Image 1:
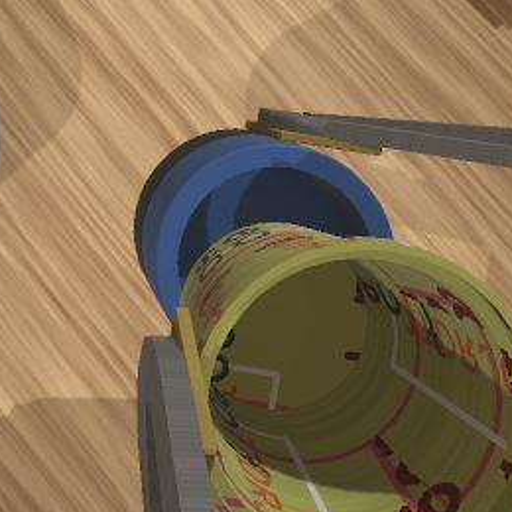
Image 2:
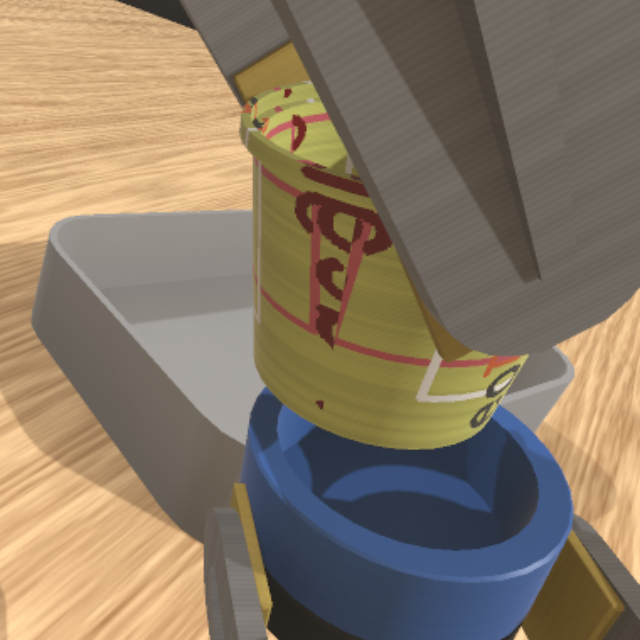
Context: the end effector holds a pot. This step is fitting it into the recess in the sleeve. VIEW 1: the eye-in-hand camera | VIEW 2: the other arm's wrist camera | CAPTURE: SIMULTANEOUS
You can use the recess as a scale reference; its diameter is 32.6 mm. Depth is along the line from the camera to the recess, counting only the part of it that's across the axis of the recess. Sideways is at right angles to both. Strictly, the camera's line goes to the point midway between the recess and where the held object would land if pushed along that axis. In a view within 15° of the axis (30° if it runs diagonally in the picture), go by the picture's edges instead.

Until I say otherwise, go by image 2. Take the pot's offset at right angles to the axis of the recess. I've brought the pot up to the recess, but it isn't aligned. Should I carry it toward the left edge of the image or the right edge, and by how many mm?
The right edge, 6.4 mm

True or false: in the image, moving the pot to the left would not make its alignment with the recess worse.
False
